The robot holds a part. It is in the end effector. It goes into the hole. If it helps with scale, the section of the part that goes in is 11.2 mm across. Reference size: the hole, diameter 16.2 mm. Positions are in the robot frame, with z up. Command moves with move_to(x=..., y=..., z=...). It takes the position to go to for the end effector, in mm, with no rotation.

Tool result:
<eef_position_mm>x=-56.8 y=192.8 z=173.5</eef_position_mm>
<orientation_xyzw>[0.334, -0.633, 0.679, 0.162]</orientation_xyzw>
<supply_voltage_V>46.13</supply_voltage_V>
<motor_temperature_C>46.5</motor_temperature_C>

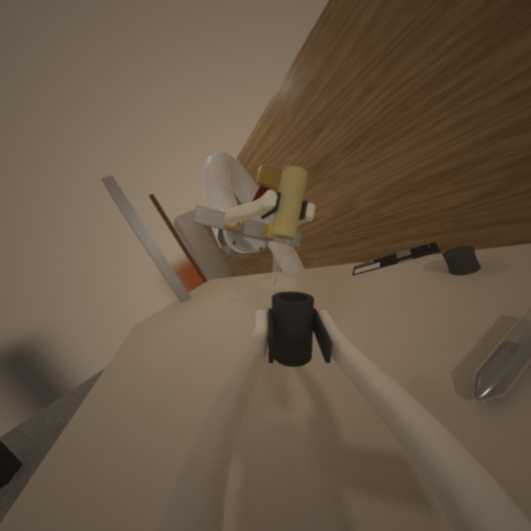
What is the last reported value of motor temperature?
46.5 C
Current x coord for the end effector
-56.8
